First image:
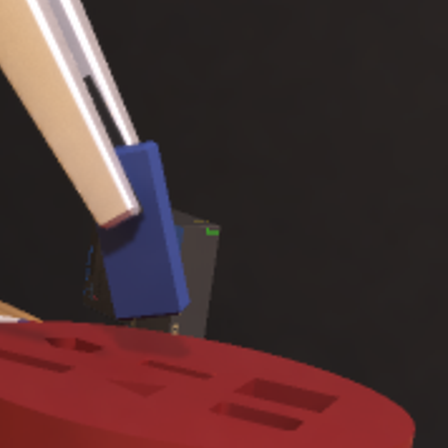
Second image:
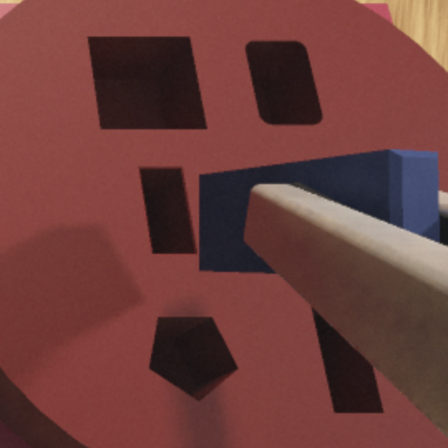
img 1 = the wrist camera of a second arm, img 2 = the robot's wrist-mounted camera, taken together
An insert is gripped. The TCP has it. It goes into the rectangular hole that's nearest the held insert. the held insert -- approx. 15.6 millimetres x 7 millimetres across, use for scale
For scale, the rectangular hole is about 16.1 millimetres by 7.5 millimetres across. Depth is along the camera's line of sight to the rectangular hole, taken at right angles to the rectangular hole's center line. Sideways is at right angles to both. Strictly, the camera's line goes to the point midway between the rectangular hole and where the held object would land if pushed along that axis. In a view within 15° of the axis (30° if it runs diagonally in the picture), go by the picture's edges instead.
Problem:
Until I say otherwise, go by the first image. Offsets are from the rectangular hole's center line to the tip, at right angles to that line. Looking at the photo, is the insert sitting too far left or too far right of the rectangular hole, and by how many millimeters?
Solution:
Too far left, 7.2 mm
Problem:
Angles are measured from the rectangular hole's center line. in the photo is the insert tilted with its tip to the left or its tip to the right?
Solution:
right
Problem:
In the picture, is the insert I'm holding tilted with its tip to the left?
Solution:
No
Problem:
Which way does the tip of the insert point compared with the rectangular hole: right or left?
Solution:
Right
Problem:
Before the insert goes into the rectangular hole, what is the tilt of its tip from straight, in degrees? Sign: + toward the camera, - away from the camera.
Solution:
-5°
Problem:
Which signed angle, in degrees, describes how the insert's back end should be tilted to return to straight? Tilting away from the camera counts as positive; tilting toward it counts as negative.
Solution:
+5°
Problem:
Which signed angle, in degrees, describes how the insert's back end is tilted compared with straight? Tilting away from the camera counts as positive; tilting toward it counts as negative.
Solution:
-5°
